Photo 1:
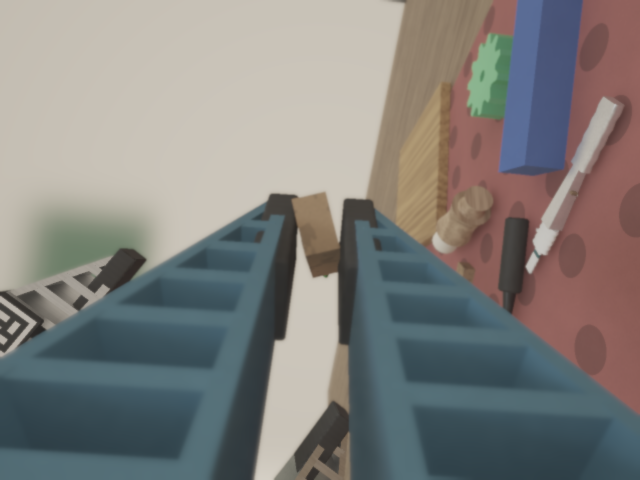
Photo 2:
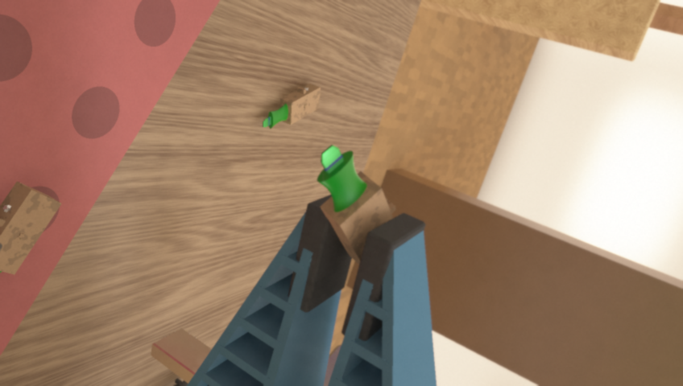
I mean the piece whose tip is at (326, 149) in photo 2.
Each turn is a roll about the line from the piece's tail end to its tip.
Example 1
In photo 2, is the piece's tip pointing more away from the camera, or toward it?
toward
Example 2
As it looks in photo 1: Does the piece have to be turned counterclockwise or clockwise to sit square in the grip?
clockwise
